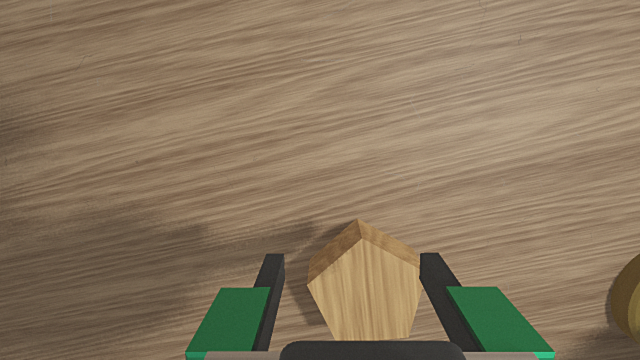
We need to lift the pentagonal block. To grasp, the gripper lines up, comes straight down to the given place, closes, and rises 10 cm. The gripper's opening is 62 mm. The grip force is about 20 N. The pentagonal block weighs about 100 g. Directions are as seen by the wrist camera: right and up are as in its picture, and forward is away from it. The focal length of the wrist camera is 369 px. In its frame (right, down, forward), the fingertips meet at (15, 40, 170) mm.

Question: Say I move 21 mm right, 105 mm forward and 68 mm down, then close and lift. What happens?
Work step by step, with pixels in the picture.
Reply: Open fingertips: (326, 324) and (409, 323)
Their height above the table: 20 mm
Way in: clear.
The fingers overlap it by 21 mm from their tips.
Width at the pads: 52 mm
Once gripped, the pads press on it about 20° from head-on.
Weight: about 100 g
Center of mass: (365, 281), 33 mm horizontally from the middle of where it's gripped
The pads can hold that.
Answer: It's held firmly, and lifts cleanly.

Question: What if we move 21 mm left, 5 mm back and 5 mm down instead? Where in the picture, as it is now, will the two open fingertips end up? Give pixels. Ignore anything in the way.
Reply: (235, 279) and (374, 278)

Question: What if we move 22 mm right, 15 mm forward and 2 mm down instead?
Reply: (330, 263) and (454, 263)

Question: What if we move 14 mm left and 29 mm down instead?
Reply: (255, 329) and (389, 329)
